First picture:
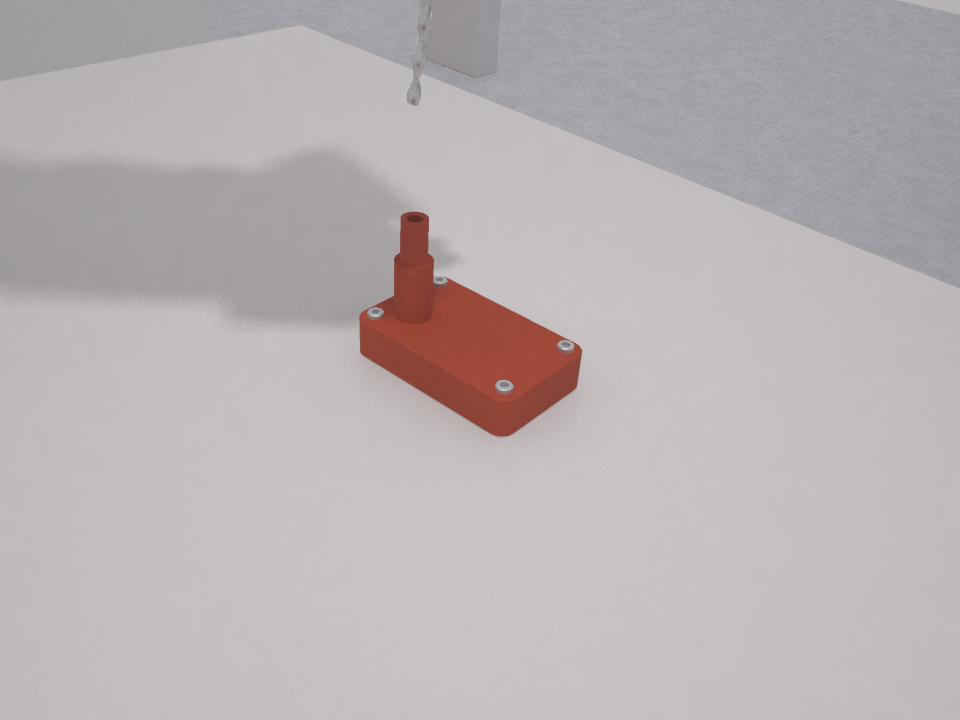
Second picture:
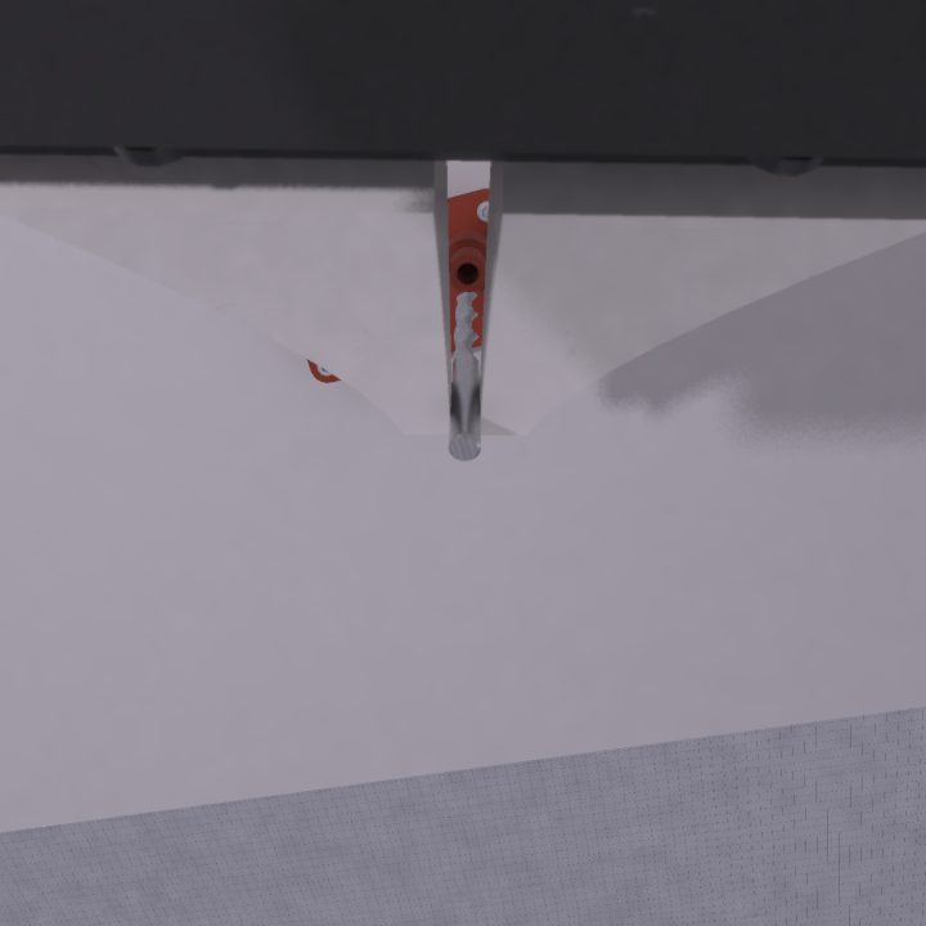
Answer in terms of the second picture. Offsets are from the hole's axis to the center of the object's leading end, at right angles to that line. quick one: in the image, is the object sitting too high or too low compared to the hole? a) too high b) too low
a
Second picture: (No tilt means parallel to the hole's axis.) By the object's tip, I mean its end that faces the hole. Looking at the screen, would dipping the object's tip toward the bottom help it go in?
Yes
